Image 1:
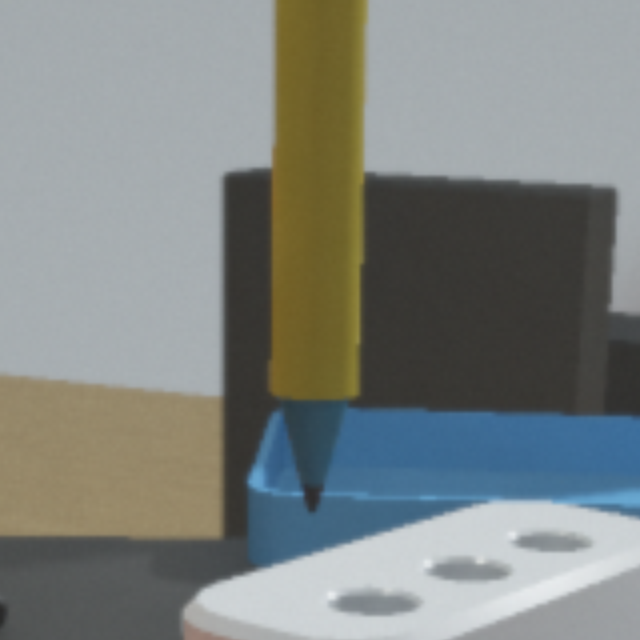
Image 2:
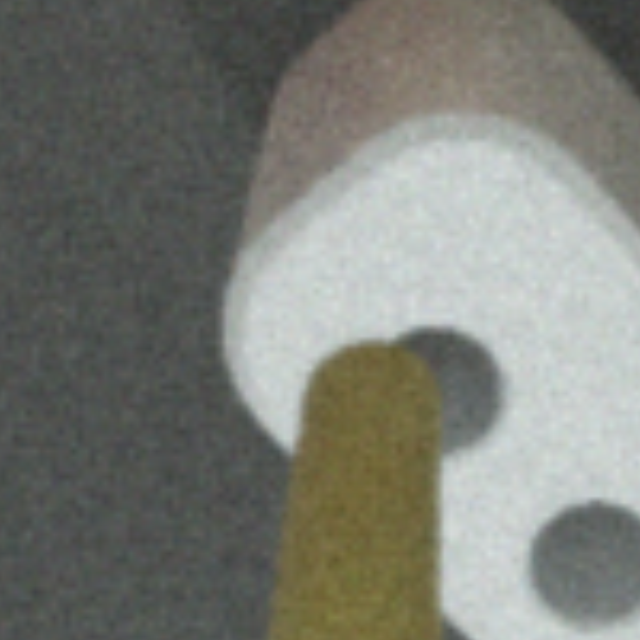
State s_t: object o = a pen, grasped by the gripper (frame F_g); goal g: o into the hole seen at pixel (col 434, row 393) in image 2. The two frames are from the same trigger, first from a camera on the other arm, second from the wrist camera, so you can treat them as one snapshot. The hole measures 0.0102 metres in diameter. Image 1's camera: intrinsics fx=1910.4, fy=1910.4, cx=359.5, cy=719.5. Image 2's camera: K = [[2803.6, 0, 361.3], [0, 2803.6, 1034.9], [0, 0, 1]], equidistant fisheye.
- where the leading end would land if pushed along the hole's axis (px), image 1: (310, 613)
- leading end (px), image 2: (376, 343)
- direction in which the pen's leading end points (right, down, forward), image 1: [-0.03, 0.94, 0.34]
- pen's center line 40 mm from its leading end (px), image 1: (318, 118)
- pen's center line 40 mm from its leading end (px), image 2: (359, 573)
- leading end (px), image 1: (312, 512)

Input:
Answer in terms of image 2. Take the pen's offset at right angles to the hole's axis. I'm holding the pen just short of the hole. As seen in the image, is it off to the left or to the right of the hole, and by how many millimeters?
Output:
To the left, 4 mm

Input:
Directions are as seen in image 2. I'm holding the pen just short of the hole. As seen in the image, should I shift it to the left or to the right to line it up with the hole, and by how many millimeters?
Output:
To the right, 4 mm
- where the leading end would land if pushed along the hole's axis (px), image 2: (379, 293)
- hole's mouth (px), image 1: (372, 600)
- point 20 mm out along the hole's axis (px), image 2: (432, 493)

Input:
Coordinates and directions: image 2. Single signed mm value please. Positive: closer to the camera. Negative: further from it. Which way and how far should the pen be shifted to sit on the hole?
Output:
-7

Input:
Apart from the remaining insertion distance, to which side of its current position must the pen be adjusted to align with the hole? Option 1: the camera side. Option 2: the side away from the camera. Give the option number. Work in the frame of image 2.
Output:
2
